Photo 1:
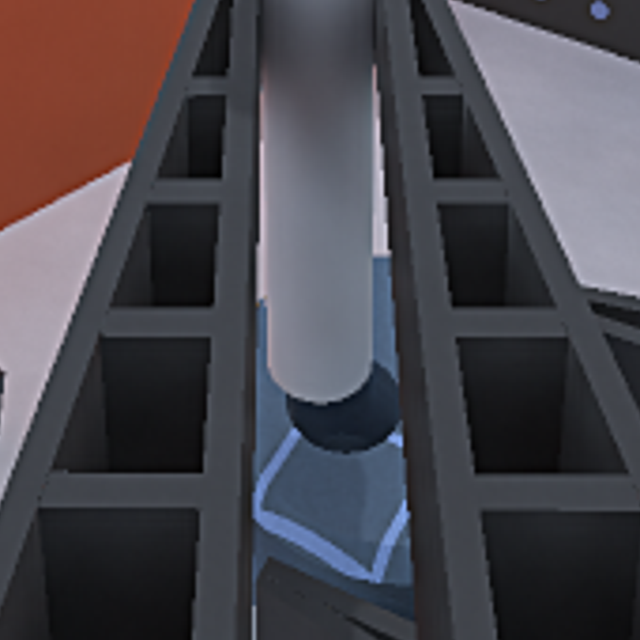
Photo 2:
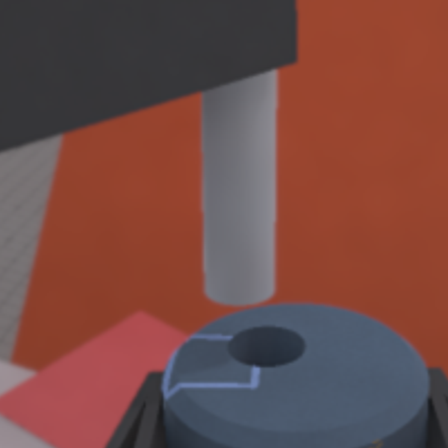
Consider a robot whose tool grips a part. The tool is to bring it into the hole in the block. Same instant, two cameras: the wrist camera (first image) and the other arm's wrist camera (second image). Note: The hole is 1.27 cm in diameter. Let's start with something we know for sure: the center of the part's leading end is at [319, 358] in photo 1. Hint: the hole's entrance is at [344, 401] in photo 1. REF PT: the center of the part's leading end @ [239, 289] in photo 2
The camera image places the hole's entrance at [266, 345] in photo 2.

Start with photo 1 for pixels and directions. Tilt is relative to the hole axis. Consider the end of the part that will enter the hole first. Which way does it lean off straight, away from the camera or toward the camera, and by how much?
Toward the camera, 2°
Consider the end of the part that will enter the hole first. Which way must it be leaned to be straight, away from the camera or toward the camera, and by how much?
Away from the camera, 2°
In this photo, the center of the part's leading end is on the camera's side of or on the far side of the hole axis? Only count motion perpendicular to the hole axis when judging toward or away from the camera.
camera's side
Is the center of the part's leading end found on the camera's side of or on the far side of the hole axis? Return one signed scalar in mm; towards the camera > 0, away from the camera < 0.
3
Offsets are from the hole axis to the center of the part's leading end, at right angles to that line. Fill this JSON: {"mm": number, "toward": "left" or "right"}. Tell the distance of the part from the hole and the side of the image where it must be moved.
{"mm": 3, "toward": "right"}
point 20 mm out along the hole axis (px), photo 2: [264, 231]
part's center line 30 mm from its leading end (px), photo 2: [238, 104]
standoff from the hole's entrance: 10 mm
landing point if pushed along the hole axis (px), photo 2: [241, 343]
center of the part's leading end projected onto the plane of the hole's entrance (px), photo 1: [319, 427]
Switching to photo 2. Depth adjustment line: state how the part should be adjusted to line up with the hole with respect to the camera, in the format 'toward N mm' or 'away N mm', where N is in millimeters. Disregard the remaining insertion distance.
toward 1 mm
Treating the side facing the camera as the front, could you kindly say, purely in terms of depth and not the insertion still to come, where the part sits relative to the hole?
Behind it
